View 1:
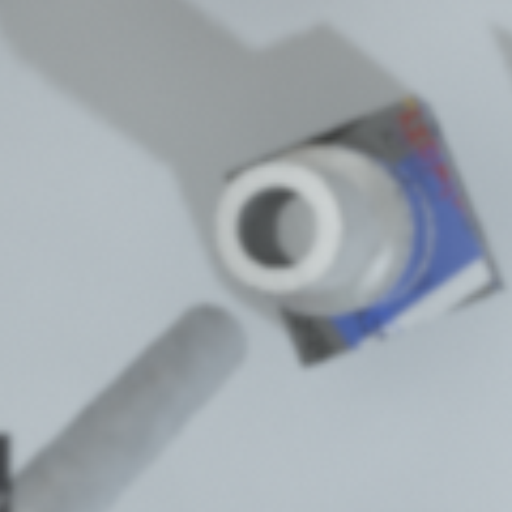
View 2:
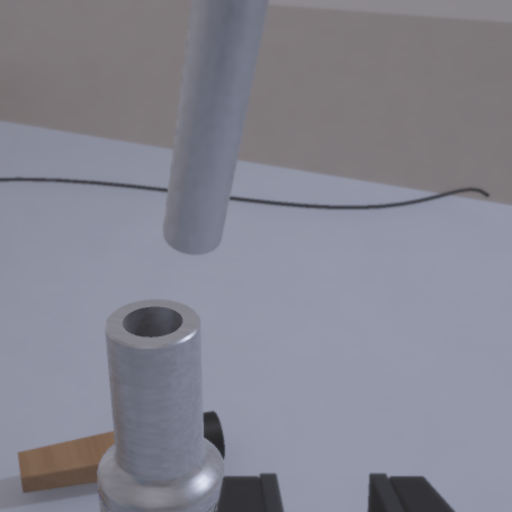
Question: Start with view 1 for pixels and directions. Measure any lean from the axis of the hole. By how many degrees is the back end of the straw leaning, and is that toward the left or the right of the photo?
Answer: 9°, toward the left.

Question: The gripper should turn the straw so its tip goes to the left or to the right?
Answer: So the tip goes to the left.

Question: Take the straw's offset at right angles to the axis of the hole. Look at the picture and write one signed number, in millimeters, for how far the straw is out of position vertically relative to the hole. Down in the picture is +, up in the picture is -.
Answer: +14.3 mm

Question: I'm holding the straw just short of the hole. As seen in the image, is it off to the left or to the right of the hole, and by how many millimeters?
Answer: To the left, 3.9 mm

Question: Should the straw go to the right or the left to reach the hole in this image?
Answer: The right

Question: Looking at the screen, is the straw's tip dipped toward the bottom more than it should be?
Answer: No

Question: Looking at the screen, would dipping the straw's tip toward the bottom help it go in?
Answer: Yes
